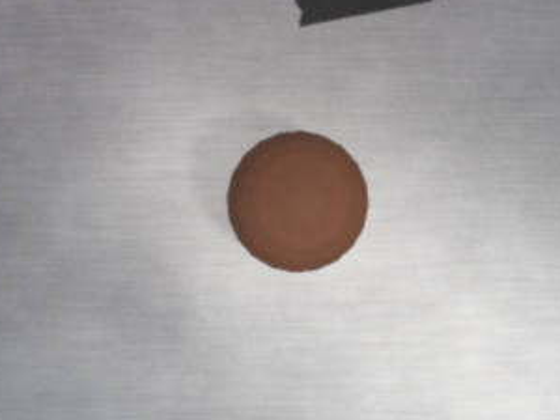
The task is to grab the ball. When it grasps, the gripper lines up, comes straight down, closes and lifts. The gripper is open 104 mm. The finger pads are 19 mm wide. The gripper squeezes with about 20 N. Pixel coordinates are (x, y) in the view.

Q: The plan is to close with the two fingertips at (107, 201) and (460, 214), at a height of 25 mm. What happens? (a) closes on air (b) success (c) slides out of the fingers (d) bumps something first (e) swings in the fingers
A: b
